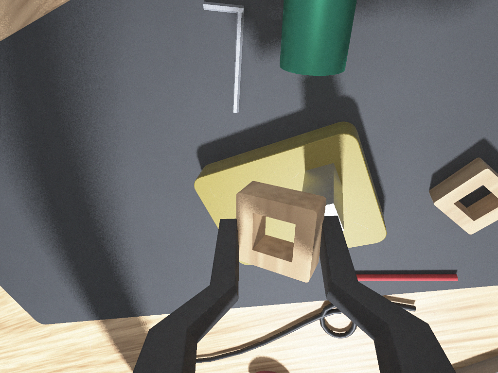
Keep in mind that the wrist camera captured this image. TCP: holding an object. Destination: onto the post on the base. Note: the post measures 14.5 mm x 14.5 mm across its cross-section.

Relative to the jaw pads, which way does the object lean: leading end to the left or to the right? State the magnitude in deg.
right, 26 degrees
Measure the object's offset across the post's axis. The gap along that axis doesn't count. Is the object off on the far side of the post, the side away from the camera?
No
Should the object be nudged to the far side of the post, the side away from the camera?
Yes
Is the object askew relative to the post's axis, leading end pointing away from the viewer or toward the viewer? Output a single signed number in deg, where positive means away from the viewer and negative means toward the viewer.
8
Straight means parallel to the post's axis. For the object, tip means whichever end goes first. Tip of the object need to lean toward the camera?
Yes
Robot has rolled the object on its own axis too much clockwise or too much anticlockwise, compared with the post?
clockwise
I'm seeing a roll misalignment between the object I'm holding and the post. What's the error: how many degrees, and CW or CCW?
23° CW
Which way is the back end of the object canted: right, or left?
It's canted left.
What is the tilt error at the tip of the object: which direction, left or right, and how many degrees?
Right, 15°
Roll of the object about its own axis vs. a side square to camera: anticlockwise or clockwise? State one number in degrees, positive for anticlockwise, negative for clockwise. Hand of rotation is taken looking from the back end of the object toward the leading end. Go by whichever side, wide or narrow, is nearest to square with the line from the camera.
29
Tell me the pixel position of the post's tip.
[321, 221]
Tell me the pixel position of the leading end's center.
[284, 222]
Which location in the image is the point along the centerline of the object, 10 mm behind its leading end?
[274, 236]
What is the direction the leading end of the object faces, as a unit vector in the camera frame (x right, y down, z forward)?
[0.45, -0.37, 0.81]
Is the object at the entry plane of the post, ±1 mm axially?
no
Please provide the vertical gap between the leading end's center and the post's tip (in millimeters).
17 mm
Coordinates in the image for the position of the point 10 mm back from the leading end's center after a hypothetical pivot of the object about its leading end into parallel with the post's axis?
[281, 240]
